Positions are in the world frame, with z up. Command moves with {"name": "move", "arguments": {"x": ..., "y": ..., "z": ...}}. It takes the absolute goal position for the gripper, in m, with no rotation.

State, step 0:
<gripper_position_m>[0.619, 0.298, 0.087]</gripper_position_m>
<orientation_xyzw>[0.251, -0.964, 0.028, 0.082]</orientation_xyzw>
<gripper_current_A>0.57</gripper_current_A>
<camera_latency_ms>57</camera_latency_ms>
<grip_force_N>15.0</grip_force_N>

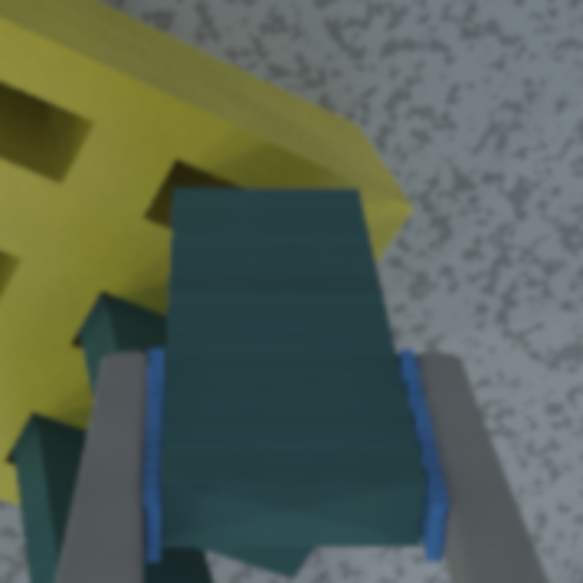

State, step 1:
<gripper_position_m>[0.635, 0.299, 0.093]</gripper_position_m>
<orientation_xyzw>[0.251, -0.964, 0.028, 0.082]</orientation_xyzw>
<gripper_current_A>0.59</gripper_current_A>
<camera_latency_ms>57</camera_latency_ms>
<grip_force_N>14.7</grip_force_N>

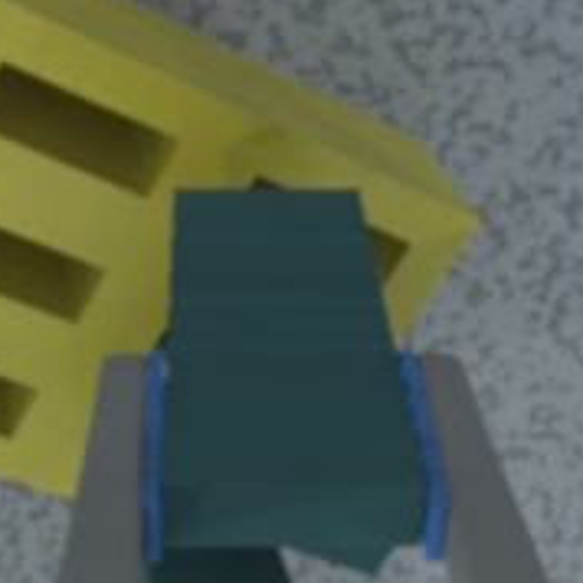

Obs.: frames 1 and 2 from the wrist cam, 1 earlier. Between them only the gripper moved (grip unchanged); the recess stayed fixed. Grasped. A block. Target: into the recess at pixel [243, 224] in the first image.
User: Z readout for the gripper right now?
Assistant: 0.093

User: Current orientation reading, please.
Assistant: [0.251, -0.964, 0.028, 0.082]

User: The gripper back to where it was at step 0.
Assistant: {"name": "move", "arguments": {"x": 0.619, "y": 0.298, "z": 0.087}}

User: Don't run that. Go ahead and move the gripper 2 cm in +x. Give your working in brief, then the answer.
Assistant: Now at [0.635, 0.299, 0.093]
Move by [0.020, 0.000, 0.000]
x: 0.635 + 0.020 = 0.655
y: 0.299 + 0.000 = 0.299
z: 0.093 + 0.000 = 0.093
So: {"name": "move", "arguments": {"x": 0.655, "y": 0.299, "z": 0.093}}
